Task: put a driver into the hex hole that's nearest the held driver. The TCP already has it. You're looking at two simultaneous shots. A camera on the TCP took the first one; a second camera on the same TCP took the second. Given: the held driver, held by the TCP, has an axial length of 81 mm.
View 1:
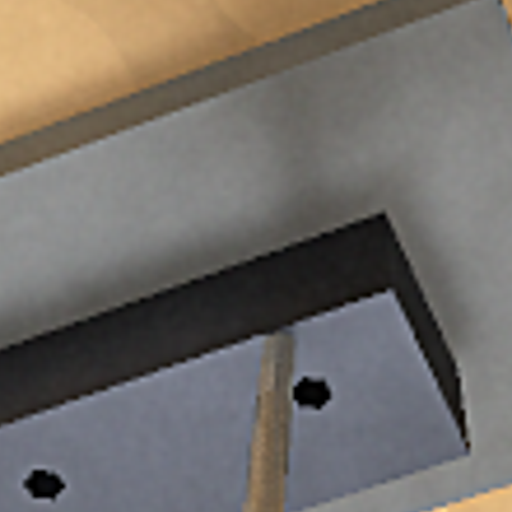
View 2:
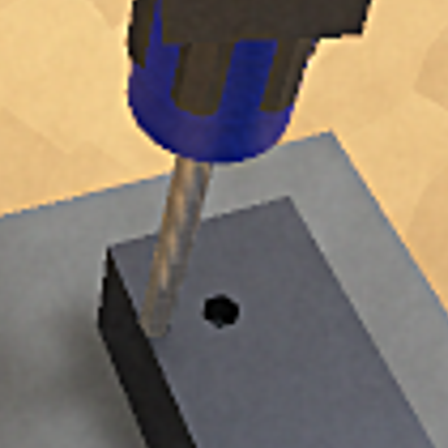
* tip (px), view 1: (280, 344)
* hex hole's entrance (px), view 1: (311, 393)
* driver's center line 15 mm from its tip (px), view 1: (270, 439)
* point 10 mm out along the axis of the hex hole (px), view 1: (311, 453)
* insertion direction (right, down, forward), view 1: [-0.07, -0.52, 0.85]
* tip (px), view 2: (155, 325)
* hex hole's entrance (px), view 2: (221, 311)
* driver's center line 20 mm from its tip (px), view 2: (180, 218)
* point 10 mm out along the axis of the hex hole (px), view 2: (233, 258)
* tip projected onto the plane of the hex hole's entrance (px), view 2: (153, 332)
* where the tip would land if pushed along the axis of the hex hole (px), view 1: (280, 336)
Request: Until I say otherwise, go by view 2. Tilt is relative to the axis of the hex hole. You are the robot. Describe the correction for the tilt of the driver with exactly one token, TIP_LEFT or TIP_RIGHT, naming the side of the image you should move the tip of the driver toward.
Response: TIP_RIGHT
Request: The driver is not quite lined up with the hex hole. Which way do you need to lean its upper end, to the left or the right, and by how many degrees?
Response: To the left, 2°
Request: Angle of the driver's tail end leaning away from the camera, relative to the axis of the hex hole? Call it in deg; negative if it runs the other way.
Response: -2
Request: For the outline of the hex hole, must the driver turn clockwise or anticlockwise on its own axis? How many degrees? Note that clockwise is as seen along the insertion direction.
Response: Hard to tell from this view: somewhere between 1° clockwise and 31° anticlockwise. I'd look again from closer, or from another side.
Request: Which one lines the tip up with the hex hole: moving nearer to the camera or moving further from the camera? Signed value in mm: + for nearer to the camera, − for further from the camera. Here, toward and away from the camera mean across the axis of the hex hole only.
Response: -5
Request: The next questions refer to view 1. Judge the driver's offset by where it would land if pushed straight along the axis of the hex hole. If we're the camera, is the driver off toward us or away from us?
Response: toward us
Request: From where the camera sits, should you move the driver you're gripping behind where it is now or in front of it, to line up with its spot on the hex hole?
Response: Behind
